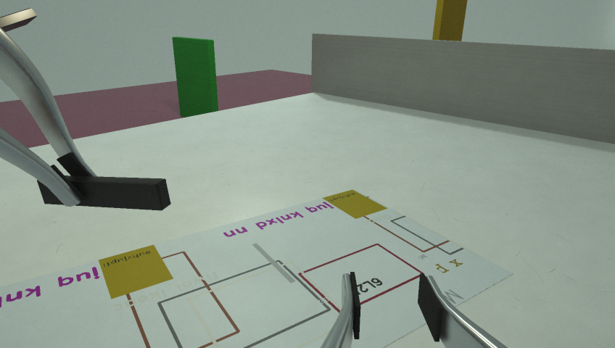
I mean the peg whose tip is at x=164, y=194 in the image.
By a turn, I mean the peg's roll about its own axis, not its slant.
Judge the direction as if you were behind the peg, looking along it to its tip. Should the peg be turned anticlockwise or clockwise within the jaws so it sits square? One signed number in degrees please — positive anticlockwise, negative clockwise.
-14
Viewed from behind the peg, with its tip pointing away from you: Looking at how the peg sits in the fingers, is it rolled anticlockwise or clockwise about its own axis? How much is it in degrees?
anticlockwise, 14°
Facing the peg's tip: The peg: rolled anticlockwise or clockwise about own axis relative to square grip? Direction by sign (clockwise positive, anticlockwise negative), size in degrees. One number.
14
